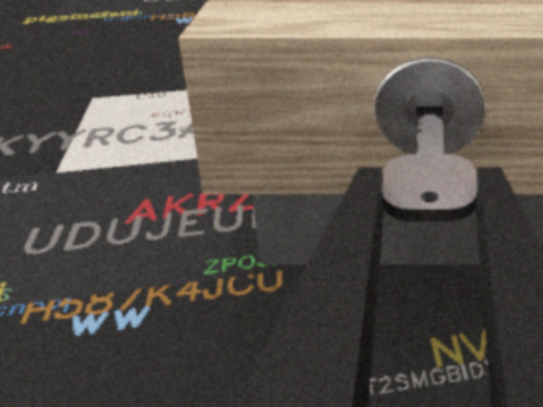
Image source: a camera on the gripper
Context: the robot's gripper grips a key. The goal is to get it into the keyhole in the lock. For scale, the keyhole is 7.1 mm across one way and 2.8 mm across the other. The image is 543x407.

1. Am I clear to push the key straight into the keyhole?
Yes. It's lined up and straight, so slide it straight in.

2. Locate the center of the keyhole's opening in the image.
(429, 110)

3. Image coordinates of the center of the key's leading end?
(429, 118)

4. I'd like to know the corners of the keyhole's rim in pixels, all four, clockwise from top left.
(416, 106), (443, 106), (443, 115), (416, 115)

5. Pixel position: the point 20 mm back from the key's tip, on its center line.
(429, 162)

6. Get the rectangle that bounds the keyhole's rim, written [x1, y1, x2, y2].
[416, 106, 443, 115]

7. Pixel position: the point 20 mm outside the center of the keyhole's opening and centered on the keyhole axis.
(430, 152)

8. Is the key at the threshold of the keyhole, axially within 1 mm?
no

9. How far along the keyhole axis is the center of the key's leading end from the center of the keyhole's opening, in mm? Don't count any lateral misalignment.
4.1 mm

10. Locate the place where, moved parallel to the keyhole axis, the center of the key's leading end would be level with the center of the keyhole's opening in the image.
(429, 110)

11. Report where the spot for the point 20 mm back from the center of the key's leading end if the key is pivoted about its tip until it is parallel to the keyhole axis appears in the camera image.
(429, 162)
